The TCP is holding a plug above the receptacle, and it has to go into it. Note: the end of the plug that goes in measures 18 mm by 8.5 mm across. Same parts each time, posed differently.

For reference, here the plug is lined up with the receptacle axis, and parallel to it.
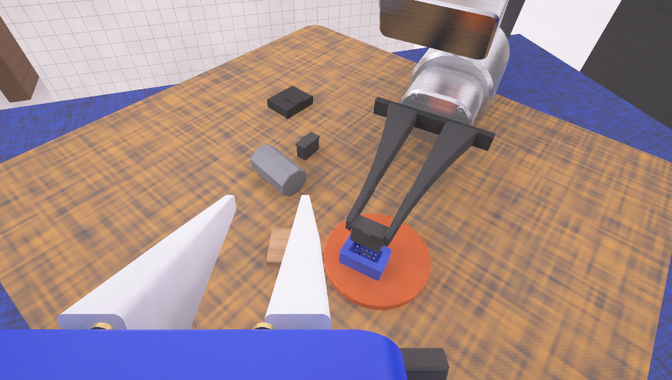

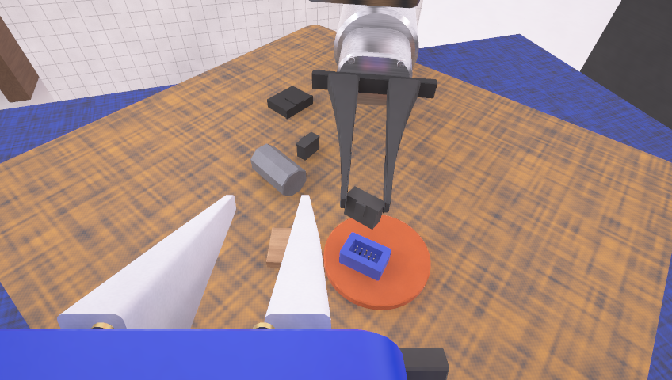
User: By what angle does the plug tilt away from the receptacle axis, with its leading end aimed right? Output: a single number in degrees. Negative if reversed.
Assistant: -3.8
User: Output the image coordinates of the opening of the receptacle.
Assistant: (365, 251)
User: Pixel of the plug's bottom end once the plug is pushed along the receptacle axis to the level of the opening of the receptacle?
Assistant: (357, 246)

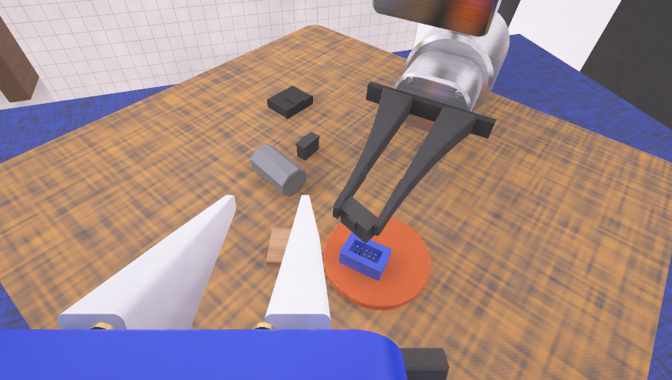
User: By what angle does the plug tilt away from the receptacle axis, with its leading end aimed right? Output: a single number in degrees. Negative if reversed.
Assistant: 2.5
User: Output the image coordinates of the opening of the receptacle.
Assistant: (365, 251)
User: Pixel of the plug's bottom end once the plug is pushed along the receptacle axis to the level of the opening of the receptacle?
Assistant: (354, 258)

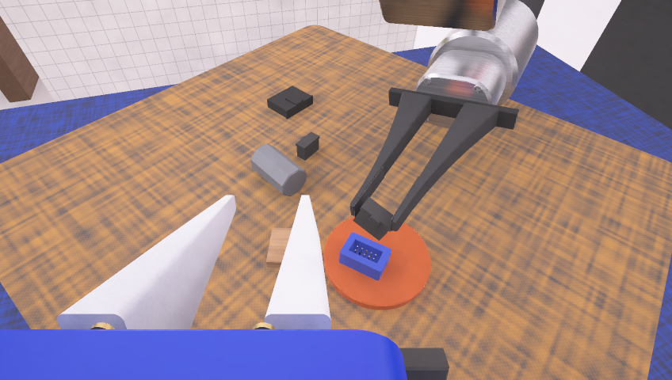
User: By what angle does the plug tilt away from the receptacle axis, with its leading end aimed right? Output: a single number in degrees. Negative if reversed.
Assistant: -18.3
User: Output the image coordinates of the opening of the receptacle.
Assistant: (365, 251)
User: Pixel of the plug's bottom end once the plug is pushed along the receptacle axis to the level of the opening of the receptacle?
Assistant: (365, 248)

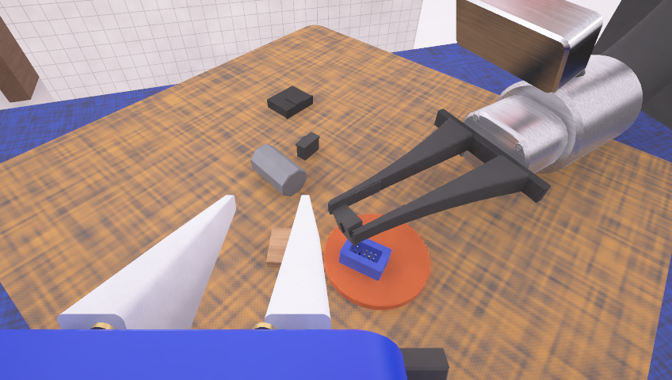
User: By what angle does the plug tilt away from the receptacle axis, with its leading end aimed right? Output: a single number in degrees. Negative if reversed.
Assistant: 20.3
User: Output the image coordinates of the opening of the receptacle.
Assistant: (365, 251)
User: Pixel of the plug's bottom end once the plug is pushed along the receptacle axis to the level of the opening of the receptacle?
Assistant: (351, 250)
